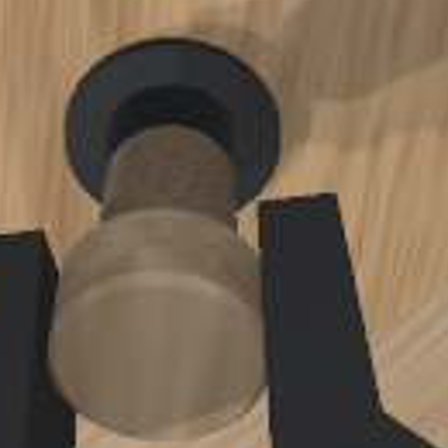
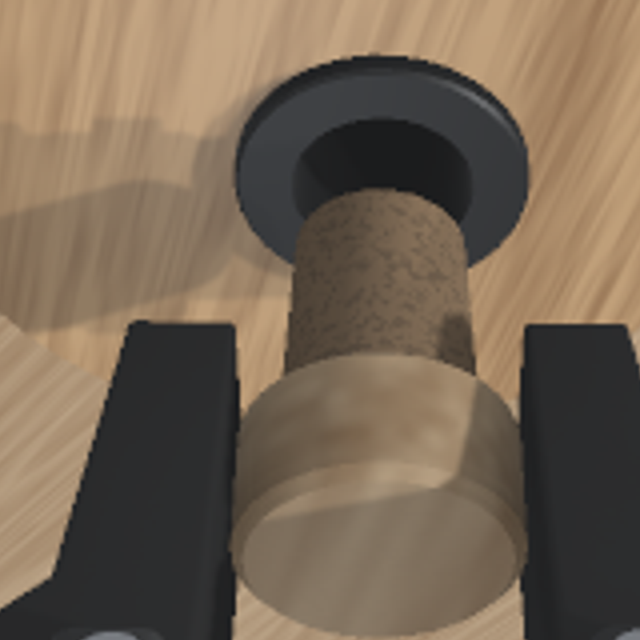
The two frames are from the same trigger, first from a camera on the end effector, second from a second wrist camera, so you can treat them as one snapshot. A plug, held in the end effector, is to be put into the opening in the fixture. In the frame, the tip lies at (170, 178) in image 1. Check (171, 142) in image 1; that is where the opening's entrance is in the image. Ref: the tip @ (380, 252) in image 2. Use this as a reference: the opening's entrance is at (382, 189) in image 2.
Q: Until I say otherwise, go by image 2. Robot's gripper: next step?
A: It's lined up and straight, so guide it straight in.
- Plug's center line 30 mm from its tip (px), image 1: (161, 338)
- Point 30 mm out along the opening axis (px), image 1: (162, 289)
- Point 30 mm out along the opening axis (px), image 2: (382, 436)
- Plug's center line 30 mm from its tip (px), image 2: (379, 517)
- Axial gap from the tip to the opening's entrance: 8 mm
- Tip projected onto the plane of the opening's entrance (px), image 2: (380, 189)
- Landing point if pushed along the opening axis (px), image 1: (173, 142)
